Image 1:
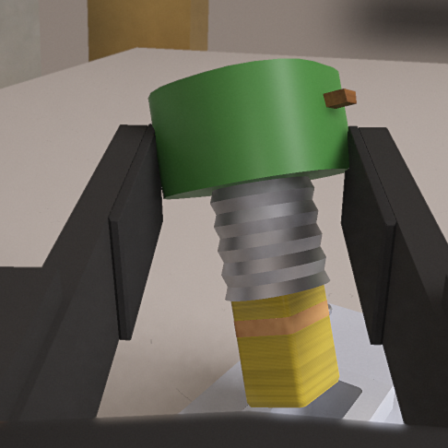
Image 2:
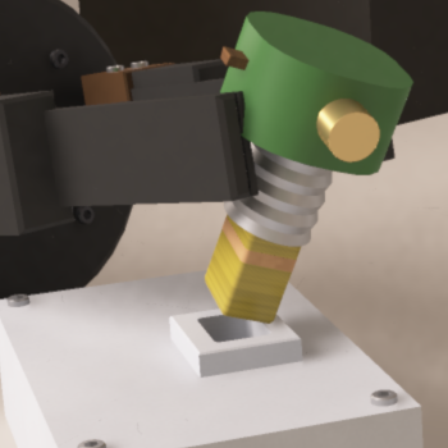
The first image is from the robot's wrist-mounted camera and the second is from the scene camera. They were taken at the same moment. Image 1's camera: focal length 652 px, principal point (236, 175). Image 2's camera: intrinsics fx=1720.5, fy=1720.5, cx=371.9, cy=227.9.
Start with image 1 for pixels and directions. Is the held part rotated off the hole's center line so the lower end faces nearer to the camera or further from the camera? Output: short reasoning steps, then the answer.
If it were straight, the held part would be seen about 56° from end-on
It's seen about 75° from end-on
Its tail end leans 75 - 56 = 19° further from the camera, so its lower end points nearer to the camera
Final answer: Nearer

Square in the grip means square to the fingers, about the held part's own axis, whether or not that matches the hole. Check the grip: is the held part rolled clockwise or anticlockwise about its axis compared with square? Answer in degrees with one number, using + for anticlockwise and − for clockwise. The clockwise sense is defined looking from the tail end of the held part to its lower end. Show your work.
Across its lower end, its midline runs from (269, 393) to (323, 393)
Square in the fingers, that would run from (265, 398) to (325, 388)
So it's rolled about 30° clockwise
Final answer: -30

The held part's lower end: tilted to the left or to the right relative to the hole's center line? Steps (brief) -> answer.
Lower end at (295, 393)
50 mm back along its center line: (252, 130)
If it were straight, that would be at (314, 130)
The difference has a component of 68.4 px to the left
At about 5.61 px/mm, that's 68.4 / 5.61 = 12.2 mm
Its tail end leans asin(12.2 / 50) = 14° that way, so its lower end points to the right
Final answer: Right

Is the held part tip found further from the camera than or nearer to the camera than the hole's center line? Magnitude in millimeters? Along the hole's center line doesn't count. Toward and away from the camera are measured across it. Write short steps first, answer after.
Image 1: lower end at (295, 393), hole at (317, 400)
Image 2: lower end at (237, 301), hole at (233, 326)
Let g be the gap along the axis, d the offset away from image 1's camera, and s the offset to the right in image 1
s ≈ -4.3 mm
In image 1 it looks 0.8 mm out along the axis: 0.82 g + 0.57 d + 0.01 s = 0.8
In image 2 it looks 5.1 mm out along the axis: 0.95 g - 0.25 d - 0.18 s = 5.1
Solving: g = 3.6 mm, d = -3.7 mm
Final answer: 3.7 mm nearer

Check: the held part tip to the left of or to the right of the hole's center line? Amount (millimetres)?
4.3 mm left

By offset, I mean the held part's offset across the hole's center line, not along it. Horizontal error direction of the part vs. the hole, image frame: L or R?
L
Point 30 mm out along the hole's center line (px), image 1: (330, 256)
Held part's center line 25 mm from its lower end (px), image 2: (275, 197)
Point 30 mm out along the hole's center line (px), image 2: (222, 187)
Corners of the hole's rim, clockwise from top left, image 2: (195, 318), (250, 310), (272, 334), (215, 343)
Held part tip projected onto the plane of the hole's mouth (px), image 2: (239, 317)
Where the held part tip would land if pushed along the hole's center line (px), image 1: (294, 409)
